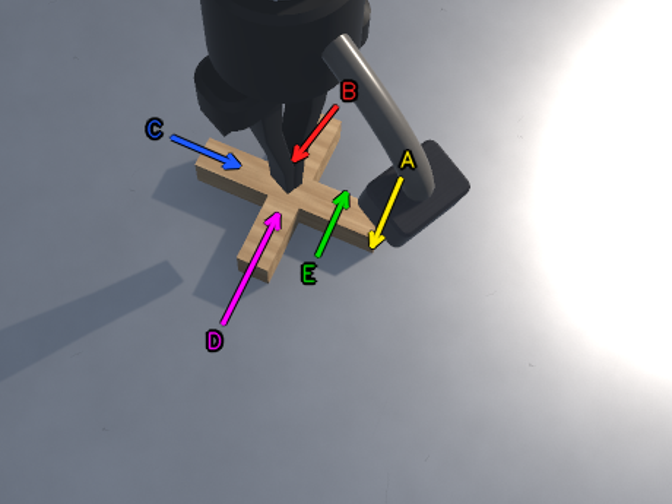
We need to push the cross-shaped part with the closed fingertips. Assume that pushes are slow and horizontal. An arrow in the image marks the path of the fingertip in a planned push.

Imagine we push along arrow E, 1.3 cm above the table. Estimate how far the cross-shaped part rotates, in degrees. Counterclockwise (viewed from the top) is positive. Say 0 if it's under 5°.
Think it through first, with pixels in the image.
The push goes from [317, 255] to [345, 193].
In the image, it goes mostly up.
The center of mass is at [290, 195].
The push's line passes right of the center of mass.
Pushing up, right of the center of mass, turns it counterclockwise.
Answer: 29
